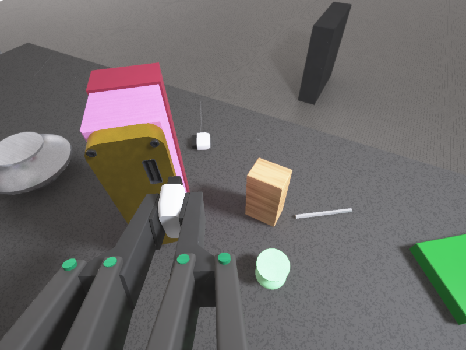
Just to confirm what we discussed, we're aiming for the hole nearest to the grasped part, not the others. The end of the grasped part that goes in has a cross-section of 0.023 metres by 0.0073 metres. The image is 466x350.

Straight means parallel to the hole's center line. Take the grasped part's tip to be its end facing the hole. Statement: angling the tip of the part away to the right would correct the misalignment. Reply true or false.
false
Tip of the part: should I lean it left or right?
Left.
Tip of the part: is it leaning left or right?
Right.
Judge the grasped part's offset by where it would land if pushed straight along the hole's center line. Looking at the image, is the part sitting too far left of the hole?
No
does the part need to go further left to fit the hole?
yes
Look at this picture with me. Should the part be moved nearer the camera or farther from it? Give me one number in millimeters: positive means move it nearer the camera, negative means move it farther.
-13 mm
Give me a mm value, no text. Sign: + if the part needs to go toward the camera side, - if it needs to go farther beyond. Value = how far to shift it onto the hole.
-13
